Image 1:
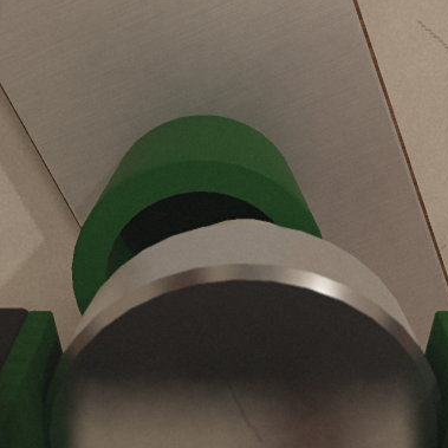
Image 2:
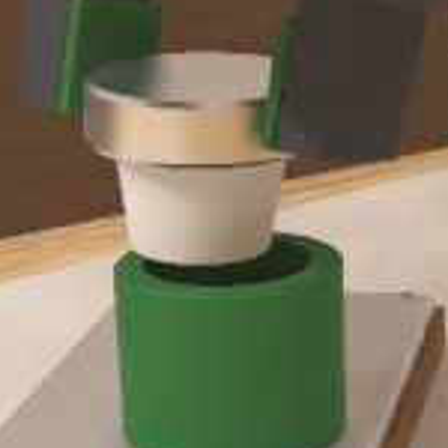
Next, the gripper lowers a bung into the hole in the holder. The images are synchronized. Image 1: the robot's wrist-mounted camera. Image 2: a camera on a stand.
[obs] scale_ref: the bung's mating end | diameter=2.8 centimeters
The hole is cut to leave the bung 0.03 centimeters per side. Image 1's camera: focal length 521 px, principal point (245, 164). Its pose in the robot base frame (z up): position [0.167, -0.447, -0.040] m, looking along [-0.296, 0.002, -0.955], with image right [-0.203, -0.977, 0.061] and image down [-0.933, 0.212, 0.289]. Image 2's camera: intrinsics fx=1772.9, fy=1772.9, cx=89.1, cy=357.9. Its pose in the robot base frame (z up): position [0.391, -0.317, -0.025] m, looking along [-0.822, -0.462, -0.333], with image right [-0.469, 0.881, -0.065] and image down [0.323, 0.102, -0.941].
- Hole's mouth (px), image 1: (201, 280)
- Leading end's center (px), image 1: (244, 292)
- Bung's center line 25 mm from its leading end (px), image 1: (244, 420)
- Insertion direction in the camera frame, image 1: [-0.06, -0.29, 0.96]
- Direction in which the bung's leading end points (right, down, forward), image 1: [0.00, -0.29, 0.96]
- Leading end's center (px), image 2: (200, 242)
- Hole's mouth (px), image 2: (227, 261)
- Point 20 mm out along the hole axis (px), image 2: (222, 144)
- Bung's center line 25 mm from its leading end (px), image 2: (201, 98)
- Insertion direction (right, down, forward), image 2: [0.07, 0.94, 0.33]
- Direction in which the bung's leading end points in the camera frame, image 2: [0.02, 0.93, 0.37]
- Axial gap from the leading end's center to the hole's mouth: 2.1 mm
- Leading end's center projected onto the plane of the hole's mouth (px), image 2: (201, 254)
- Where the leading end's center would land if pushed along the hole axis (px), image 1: (243, 285)

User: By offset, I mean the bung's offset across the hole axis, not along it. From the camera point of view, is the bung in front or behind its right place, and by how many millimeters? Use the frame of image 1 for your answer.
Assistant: Behind, 1.3 mm

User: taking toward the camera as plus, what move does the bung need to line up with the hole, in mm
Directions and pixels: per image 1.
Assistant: +1.3 mm

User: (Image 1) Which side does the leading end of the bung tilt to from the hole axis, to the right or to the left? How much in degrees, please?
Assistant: Right, 3°

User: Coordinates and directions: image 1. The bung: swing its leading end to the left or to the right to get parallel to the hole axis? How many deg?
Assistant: Left, 3°

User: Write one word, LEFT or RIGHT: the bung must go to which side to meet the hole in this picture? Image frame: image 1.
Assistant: LEFT

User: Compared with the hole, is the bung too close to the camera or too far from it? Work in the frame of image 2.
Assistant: Too far
